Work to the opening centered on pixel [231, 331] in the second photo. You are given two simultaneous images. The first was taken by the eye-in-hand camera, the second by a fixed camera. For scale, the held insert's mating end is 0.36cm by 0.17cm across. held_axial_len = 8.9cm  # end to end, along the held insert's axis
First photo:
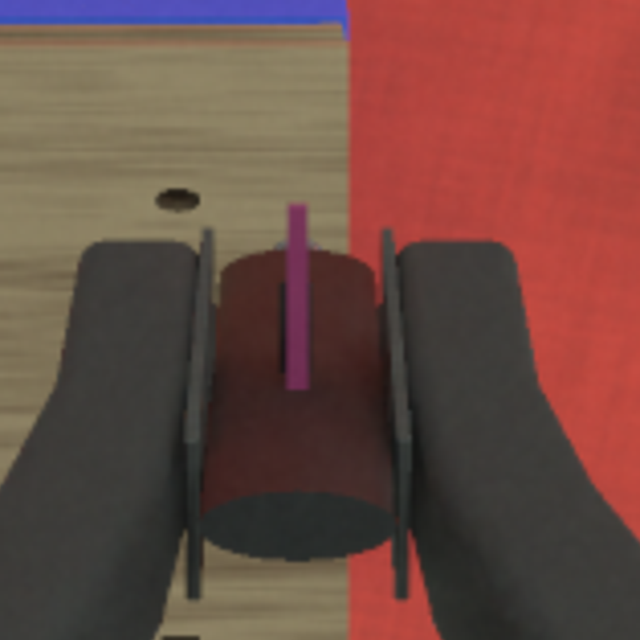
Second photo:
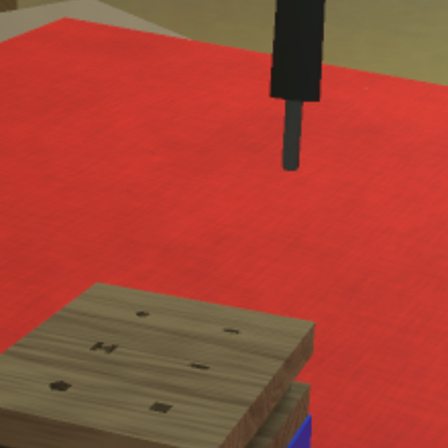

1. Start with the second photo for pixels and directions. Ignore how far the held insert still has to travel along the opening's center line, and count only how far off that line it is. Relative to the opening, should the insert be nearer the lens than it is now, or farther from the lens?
Farther
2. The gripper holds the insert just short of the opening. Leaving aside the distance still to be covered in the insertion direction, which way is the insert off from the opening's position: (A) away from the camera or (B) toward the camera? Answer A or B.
B
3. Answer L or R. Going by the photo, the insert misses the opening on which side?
R
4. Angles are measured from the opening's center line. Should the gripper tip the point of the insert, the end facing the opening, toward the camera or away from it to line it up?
Away from it
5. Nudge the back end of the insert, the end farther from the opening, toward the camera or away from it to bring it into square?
Toward the camera
